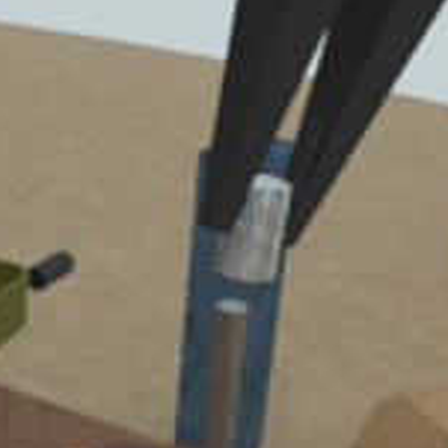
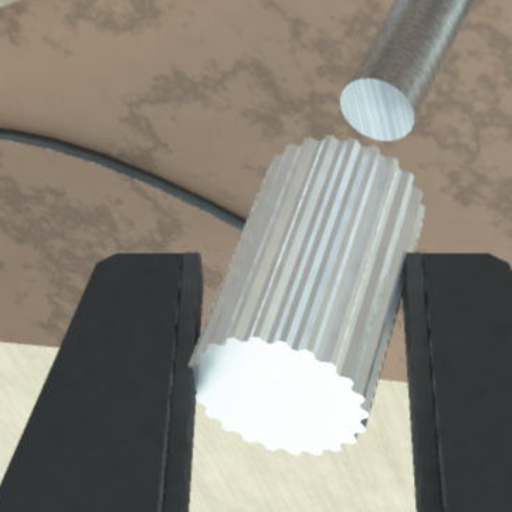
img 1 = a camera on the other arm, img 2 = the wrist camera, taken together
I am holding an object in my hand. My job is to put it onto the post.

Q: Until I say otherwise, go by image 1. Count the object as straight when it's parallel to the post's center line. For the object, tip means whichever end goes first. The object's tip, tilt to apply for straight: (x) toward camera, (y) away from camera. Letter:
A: y
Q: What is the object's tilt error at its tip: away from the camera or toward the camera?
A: The tip is off by 5° toward the camera.
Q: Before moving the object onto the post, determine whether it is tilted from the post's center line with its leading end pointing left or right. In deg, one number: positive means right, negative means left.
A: -4
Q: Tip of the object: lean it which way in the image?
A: Right
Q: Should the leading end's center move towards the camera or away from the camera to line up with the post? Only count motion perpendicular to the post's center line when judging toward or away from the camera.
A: away
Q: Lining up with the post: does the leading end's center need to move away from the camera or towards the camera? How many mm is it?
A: 0.8 mm away
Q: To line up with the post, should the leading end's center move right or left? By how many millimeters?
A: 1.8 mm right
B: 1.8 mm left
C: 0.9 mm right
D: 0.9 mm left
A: B
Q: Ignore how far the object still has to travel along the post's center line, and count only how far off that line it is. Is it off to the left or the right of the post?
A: right
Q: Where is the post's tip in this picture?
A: (232, 306)
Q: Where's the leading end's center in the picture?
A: (244, 271)
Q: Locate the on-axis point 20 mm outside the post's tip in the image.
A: (241, 230)
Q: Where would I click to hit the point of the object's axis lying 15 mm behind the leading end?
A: (255, 212)
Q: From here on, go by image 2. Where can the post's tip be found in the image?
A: (377, 110)
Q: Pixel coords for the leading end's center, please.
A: (344, 197)
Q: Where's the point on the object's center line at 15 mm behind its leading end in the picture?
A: (301, 324)
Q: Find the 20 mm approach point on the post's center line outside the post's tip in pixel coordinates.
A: (297, 259)
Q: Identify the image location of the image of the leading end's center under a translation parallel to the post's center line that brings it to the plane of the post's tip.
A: (381, 127)
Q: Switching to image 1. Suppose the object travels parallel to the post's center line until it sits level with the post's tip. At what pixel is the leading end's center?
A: (240, 308)
